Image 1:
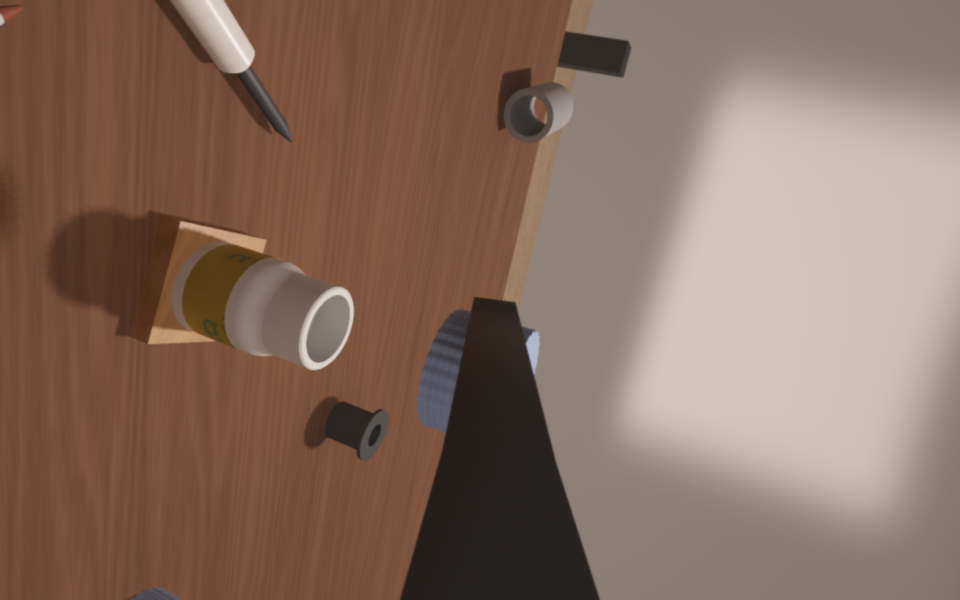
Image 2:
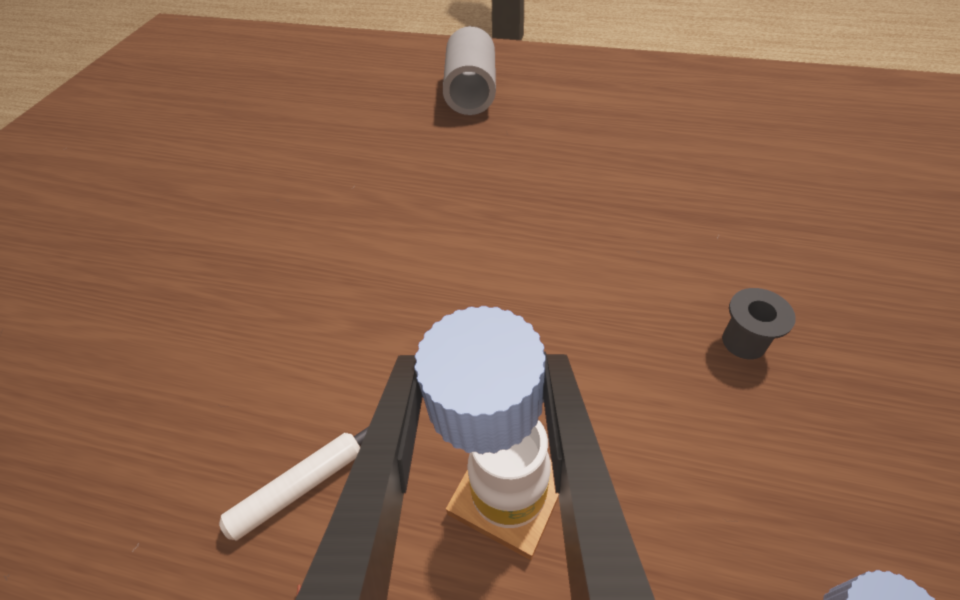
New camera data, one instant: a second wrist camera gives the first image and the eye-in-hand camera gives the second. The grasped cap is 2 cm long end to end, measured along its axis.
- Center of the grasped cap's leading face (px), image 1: (444, 366)
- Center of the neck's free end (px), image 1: (329, 329)
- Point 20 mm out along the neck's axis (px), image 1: (388, 350)
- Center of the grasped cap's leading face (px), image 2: (484, 399)
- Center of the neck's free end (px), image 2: (508, 440)
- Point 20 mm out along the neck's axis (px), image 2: (508, 412)
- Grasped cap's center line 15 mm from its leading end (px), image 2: (481, 368)
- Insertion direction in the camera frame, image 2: [0.04, 0.63, 0.78]
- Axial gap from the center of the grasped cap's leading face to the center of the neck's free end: 40.4 mm
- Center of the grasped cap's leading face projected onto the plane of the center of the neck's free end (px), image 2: (489, 460)
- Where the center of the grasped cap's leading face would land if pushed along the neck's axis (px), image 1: (314, 320)
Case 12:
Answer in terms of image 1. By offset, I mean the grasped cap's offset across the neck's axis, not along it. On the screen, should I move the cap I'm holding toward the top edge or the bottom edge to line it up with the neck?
bottom
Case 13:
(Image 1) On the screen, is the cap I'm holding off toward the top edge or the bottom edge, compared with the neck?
top
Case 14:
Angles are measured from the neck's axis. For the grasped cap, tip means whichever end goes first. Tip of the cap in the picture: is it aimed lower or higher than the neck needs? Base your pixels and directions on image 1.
lower
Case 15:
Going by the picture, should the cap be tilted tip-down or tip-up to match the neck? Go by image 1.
tip-up
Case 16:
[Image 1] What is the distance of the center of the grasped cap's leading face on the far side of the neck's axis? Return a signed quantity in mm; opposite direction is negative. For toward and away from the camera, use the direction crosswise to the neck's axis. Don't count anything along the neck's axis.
-9.2
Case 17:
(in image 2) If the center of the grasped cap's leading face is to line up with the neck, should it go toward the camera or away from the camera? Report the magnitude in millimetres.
6.5 mm away
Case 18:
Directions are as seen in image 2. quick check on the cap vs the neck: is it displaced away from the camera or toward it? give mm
toward the camera, 6.5 mm
